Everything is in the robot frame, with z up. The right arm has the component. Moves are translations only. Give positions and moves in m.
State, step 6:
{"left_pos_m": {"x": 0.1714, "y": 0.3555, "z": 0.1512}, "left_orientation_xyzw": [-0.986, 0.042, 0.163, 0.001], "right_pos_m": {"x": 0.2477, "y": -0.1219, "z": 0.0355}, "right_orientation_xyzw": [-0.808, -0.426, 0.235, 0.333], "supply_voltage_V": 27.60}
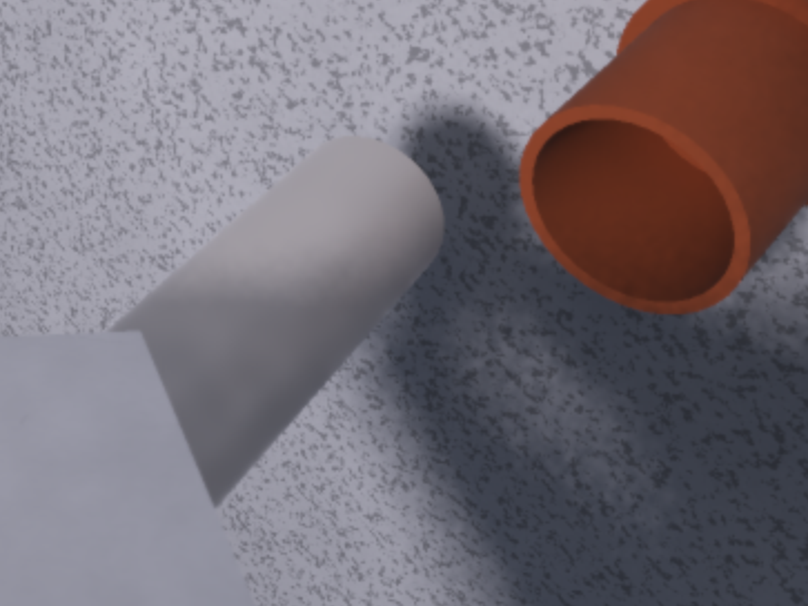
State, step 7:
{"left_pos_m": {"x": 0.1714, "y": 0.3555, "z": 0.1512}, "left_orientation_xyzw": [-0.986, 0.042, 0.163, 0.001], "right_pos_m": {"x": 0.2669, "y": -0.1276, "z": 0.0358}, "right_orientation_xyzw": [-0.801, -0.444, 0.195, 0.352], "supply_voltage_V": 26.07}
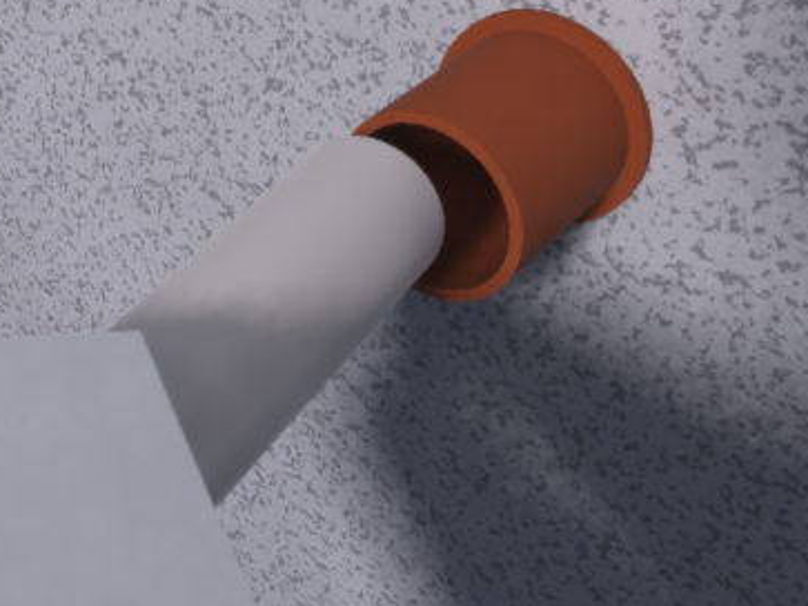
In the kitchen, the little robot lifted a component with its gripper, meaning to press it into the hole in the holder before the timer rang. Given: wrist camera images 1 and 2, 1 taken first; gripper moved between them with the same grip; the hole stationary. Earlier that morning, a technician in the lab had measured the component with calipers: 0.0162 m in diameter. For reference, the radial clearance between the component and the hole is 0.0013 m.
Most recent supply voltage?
26.07 V

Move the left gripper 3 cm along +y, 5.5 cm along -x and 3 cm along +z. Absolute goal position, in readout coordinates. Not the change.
{"x": 0.1164, "y": 0.3855, "z": 0.1812}

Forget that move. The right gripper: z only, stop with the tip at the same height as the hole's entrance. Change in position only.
{"x": 0.0000, "y": 0.0000, "z": -0.0024}
